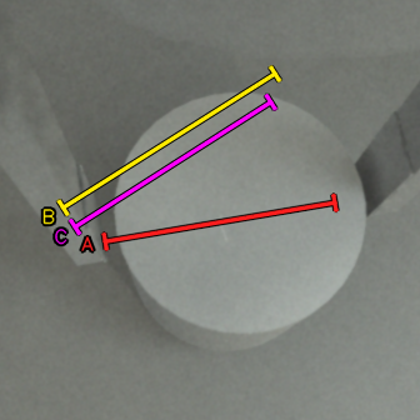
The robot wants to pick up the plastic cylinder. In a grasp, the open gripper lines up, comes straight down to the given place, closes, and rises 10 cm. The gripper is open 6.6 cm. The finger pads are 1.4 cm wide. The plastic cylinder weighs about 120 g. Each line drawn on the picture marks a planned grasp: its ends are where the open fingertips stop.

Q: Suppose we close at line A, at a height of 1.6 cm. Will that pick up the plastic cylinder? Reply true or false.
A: true
